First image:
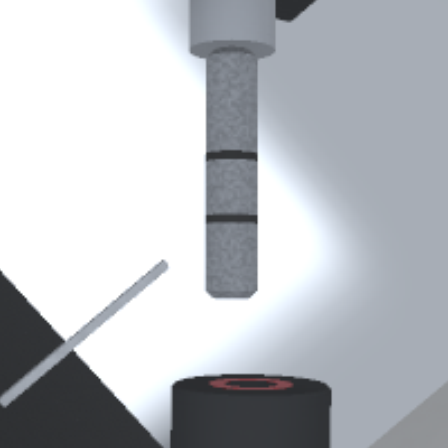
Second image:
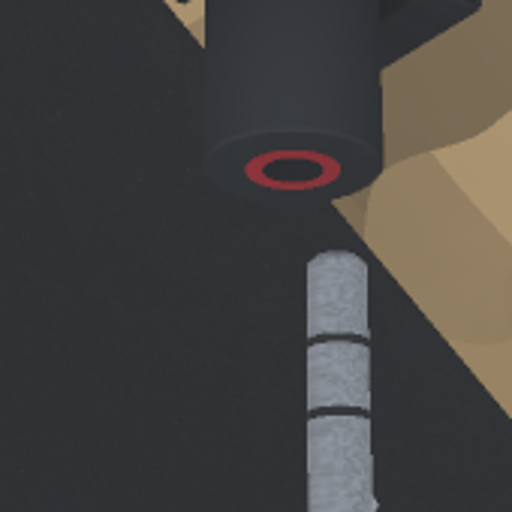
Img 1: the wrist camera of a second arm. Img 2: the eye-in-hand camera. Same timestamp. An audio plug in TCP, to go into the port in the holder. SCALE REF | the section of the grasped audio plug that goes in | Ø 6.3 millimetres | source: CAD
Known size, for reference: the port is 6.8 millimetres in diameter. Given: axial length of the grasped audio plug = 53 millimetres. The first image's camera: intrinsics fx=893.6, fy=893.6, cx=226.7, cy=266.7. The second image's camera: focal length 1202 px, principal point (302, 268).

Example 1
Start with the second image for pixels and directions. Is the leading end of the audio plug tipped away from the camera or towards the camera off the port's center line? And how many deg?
towards, 1°
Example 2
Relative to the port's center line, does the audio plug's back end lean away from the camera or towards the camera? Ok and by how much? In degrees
away, 1°
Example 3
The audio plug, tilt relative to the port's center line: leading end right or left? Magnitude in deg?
0°
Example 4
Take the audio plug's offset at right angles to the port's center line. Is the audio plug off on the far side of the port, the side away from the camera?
No
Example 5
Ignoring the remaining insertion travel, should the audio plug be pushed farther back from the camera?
Yes.
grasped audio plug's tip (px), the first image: (231, 298)
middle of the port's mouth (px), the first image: (251, 384)
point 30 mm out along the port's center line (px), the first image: (254, 145)
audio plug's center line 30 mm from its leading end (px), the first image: (231, 51)
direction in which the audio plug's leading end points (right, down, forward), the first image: [0.00, 1.00, -0.01]
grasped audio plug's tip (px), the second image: (336, 258)
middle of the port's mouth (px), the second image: (292, 170)
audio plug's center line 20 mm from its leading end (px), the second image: (339, 446)
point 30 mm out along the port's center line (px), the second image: (294, 440)
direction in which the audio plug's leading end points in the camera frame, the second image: [-0.01, -0.95, 0.32]
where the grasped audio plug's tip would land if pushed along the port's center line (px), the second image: (334, 163)
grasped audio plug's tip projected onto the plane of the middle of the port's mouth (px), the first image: (230, 388)
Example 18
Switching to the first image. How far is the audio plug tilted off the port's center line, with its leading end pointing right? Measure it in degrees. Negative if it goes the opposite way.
+1
